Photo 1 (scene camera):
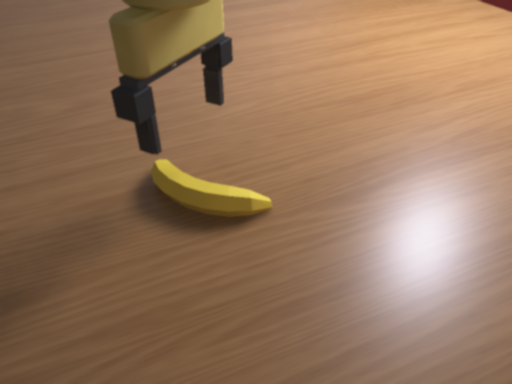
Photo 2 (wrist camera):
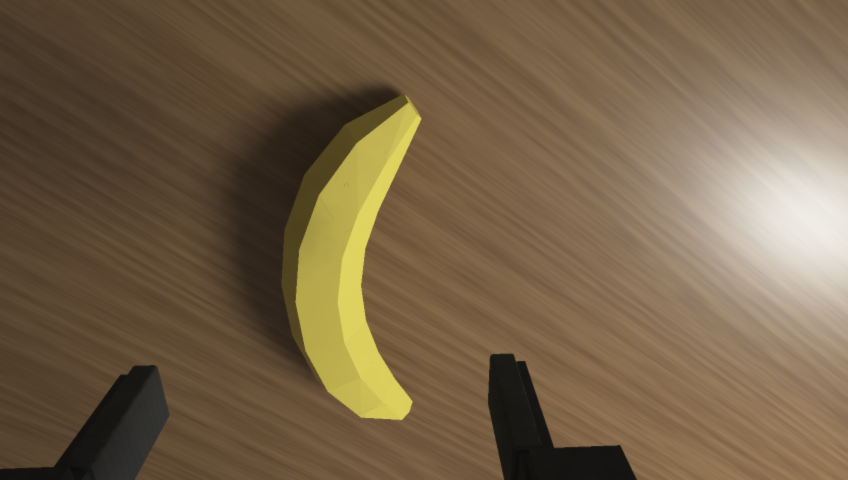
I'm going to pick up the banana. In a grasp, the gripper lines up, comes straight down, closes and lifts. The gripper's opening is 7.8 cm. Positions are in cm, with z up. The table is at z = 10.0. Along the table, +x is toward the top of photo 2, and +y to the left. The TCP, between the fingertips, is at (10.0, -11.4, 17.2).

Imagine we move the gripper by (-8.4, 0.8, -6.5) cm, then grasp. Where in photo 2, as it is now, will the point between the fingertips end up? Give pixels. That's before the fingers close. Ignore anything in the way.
(340, 449)

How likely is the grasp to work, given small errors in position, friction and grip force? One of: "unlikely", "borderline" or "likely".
unlikely

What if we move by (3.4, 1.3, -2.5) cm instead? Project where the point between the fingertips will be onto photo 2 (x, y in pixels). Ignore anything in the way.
(280, 218)

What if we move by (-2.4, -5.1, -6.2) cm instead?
(494, 324)

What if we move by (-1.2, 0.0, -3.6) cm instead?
(344, 340)

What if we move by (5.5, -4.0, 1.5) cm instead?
(521, 184)
